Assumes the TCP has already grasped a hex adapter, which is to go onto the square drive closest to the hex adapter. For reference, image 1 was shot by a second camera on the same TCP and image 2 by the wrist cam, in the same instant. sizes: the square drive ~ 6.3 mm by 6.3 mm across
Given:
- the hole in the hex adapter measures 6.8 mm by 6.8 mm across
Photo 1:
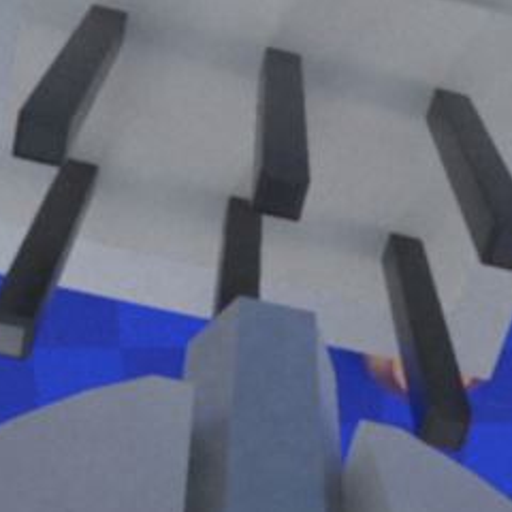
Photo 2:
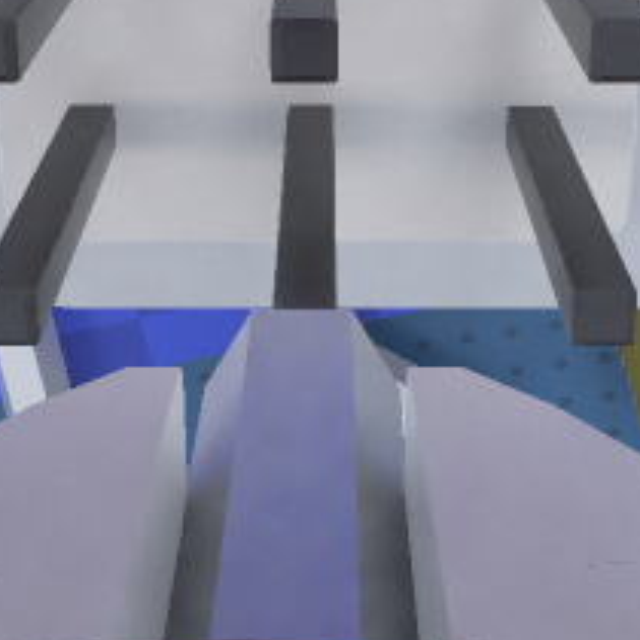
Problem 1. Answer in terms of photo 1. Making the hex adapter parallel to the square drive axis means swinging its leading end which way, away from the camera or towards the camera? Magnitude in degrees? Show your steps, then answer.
If it were straight, the hex adapter would be seen about 29° from end-on
It's seen about 32° from end-on
Its back end leans 32 - 29 = 3° away from the camera, so its leading end points towards the camera
Answer: Away, 3°

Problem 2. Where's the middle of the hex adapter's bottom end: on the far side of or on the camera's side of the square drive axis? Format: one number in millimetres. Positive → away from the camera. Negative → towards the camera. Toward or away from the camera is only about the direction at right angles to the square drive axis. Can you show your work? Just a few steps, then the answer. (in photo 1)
Photo 1: leading end at (261, 358), square drive at (280, 197)
Photo 2: leading end at (302, 385), square drive at (304, 322)
Let g be the gap along the axis, d the offset away from photo 1's camera, and s the offset to the right in photo 1
s ≈ -2.0 mm
In photo 1 it looks 16.8 mm out along the axis: 0.37 g + 0.93 d + 0.02 s = 16.8
In photo 2 it looks 5.1 mm out along the axis: 0.44 g - 0.86 d + 0.23 s = 5.1
Solving: g = 27.0 mm, d = 7.4 mm
Answer: 7.4

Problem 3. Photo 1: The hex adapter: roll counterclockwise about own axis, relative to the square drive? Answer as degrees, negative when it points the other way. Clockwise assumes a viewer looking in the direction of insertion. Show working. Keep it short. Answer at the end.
Across its leading end, its midline runs from (192, 343) to (330, 372)
Matched to the square drive, that would run from (192, 343) to (330, 372)
So it's rolled about 0°
Answer: 0

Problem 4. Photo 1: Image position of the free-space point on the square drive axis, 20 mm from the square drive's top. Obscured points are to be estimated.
(281, 265)

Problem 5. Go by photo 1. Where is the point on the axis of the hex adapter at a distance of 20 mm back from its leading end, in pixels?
(258, 477)

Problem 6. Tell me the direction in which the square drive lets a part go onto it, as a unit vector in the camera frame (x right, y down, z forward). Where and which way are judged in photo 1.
[0.00, -0.42, 0.91]

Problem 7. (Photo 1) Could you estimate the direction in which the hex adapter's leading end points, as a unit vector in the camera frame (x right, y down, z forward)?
[0.01, -0.45, 0.89]

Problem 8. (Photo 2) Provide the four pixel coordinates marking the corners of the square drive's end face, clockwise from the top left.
(278, 298), (331, 298), (331, 345), (279, 345)

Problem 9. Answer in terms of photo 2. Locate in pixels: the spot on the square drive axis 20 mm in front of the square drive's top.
(301, 423)

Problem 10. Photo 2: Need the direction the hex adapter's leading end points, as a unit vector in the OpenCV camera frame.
[0.01, -0.32, 0.95]

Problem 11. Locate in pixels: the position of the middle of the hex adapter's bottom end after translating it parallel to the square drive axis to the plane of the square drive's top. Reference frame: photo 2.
(306, 252)

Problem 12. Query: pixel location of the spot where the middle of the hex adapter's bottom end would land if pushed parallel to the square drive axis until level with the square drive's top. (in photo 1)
(264, 252)
